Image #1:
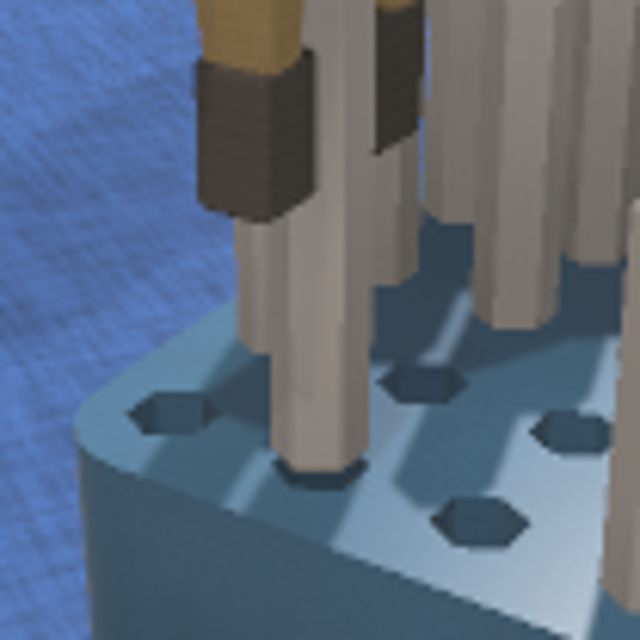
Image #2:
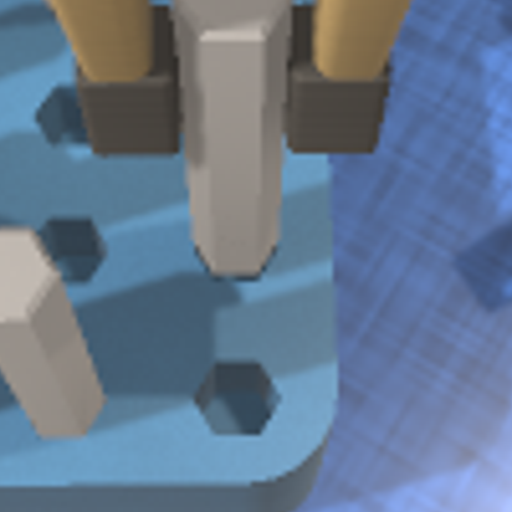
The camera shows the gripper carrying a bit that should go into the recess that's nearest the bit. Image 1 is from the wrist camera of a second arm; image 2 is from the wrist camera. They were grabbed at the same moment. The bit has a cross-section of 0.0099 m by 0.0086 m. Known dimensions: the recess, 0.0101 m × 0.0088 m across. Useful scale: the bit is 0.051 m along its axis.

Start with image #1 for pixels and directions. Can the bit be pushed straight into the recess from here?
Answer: Yes. It's lined up and straight, so slide it straight in.
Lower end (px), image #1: (319, 451)
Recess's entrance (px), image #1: (320, 465)
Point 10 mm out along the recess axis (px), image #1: (320, 378)
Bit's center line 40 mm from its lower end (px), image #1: (320, 74)
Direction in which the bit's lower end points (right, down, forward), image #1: [-0.03, 0.81, 0.59]
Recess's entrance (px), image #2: (235, 247)
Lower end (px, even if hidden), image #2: (235, 242)
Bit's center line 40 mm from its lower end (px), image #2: (233, 62)
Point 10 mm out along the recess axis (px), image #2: (235, 212)
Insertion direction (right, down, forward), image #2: [0.03, 0.24, 0.97]
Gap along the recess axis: 2 mm
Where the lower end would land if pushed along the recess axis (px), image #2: (235, 248)
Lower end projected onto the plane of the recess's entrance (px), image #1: (319, 465)

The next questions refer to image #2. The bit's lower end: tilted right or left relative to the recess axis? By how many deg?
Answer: 0°

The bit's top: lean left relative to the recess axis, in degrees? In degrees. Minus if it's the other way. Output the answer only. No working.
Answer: 0
